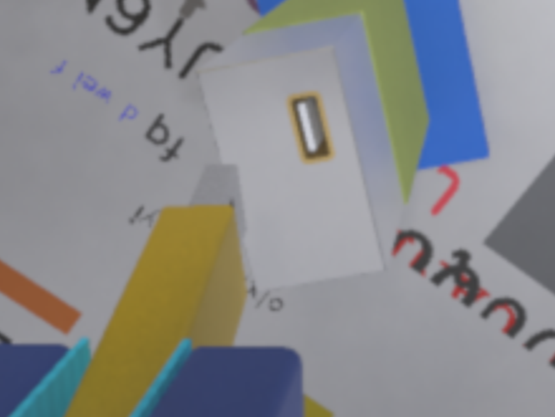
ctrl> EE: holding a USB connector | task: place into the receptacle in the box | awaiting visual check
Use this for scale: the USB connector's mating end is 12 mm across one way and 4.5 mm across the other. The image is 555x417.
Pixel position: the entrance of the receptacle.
[310, 127]

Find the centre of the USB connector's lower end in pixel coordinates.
[227, 197]

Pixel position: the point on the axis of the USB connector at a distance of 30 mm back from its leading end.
[168, 353]

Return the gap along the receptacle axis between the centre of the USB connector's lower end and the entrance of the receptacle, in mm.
44.5 mm

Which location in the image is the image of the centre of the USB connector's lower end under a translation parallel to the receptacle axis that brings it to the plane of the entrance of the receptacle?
[296, 107]

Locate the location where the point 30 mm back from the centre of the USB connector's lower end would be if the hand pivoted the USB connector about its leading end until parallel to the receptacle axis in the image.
[147, 300]

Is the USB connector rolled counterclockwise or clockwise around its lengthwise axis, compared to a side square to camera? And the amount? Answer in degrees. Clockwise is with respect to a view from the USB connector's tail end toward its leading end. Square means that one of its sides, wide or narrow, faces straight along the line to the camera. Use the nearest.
Counterclockwise, 23 deg

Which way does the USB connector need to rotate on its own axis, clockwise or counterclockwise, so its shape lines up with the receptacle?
Counterclockwise

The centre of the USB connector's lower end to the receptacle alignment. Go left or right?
Right

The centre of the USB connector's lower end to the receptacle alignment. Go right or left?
Right

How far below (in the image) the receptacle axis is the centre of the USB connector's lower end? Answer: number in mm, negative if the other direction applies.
-4.1

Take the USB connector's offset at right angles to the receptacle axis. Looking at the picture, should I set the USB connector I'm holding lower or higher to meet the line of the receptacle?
lower

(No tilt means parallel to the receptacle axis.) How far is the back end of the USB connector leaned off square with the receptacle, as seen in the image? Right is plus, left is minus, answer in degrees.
3°

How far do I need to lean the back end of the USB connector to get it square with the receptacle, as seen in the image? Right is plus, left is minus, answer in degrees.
-3°

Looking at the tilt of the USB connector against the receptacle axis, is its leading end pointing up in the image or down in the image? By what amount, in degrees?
Up, 14 deg

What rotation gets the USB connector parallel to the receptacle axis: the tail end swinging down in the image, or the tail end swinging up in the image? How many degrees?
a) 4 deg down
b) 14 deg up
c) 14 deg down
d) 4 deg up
b
